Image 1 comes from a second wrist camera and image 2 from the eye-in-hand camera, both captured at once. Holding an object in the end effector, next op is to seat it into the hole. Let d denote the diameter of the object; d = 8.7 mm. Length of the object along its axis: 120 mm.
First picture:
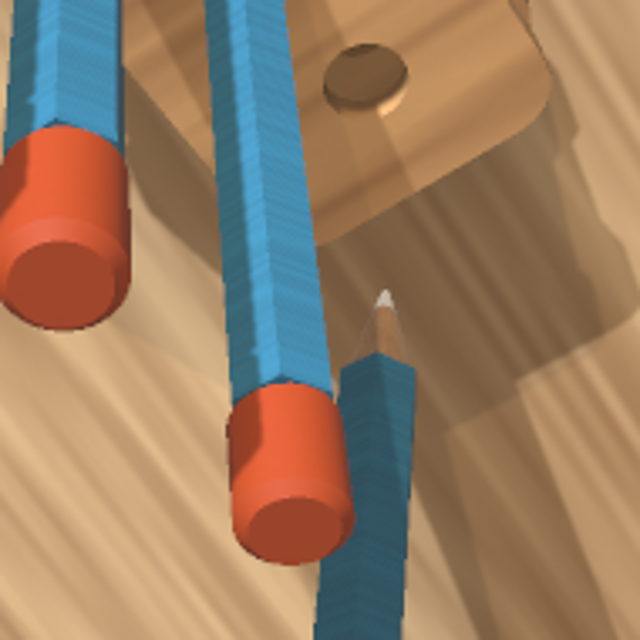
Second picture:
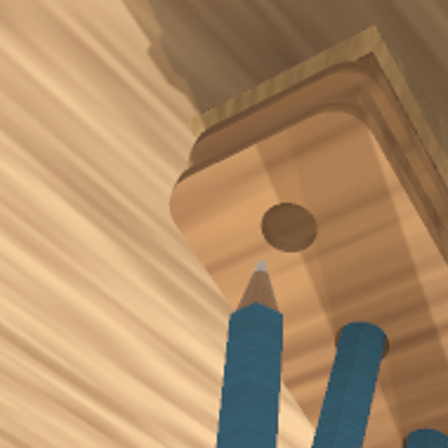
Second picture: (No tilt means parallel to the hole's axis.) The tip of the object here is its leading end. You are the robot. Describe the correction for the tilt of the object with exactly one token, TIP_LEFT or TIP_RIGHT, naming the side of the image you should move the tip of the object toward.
TIP_RIGHT
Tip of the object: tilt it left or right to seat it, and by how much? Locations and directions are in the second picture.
Right by 9°
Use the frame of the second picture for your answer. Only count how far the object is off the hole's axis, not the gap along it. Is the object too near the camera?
Yes
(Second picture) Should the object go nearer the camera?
No
